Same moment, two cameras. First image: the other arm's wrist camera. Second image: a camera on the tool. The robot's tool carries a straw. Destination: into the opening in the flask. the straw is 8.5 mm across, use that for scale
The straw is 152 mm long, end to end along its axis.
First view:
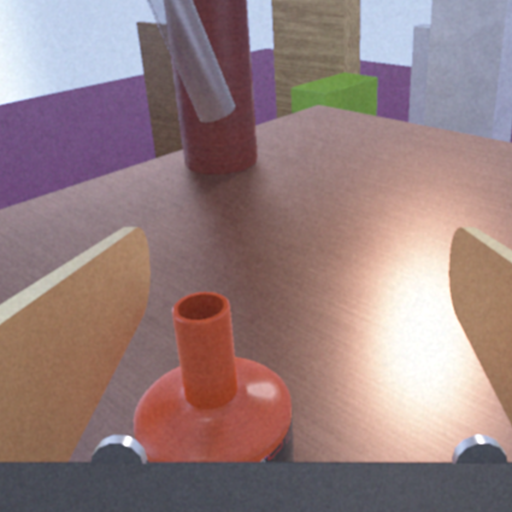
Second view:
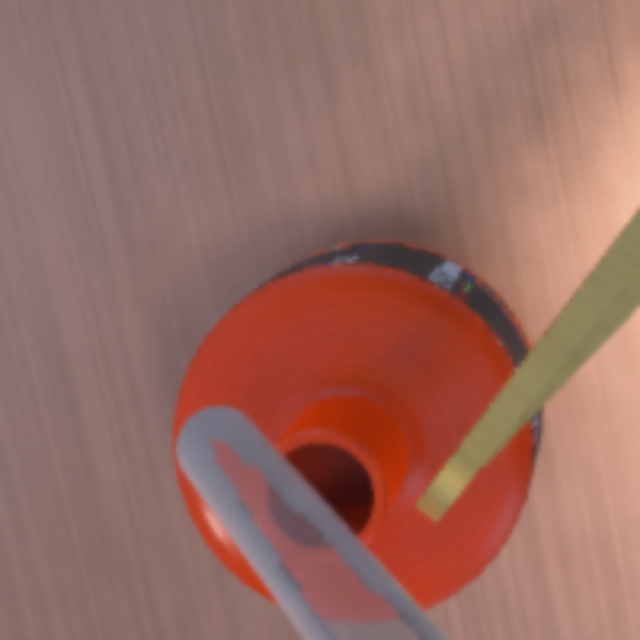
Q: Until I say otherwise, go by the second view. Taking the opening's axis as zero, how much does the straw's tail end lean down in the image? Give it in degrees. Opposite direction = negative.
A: +3
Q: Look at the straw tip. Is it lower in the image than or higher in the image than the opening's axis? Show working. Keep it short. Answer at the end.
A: Leading end at (219,448), opening at (320,496)
Gap along the axis ≈ 59.2 mm
Pushed straight in, it lands at (293,371)
Its miss has a component of 125.3 px up in the image
Scale that way ≈ 8.14 px/mm
Offset = 125.3 / 8.14 = 15.4 mm
=> higher
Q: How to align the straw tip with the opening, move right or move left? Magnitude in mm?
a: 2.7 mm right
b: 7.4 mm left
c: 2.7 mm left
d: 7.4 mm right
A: a
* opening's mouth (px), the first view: (200,306)
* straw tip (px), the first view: (217,112)
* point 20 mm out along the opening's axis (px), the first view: (193,245)
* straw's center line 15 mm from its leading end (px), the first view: (190,50)
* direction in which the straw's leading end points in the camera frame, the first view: [0.30, 0.78, 0.55]
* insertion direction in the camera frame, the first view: [0.03, 0.90, 0.44]
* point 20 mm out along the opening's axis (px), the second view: (300,526)
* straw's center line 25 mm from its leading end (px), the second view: (263,502)
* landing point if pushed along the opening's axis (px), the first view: (237,327)
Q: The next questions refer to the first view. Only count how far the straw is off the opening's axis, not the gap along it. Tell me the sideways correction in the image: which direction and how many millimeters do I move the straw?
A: Left, 9.4 mm
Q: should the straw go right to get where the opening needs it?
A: no
